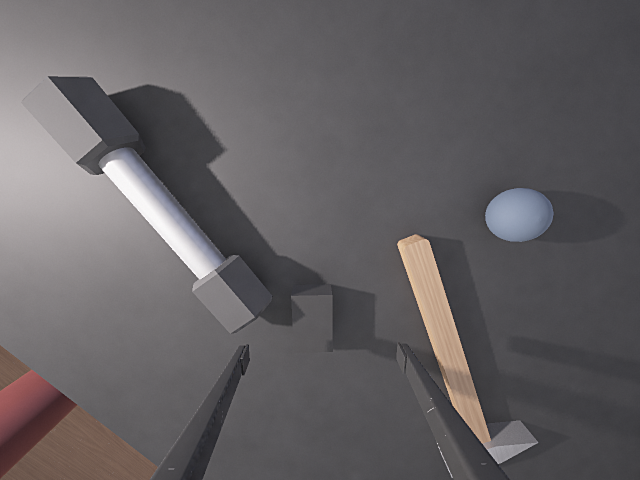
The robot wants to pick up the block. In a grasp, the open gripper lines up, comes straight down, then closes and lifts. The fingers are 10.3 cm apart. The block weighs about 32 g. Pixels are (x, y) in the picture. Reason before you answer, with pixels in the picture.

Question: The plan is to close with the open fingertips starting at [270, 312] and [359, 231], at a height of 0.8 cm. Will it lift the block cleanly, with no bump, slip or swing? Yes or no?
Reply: Way in: clear.
The fingers overlap it by 1.3 cm from their tips.
They only catch its edge, so the first finger pushes it aside.
Answer: No
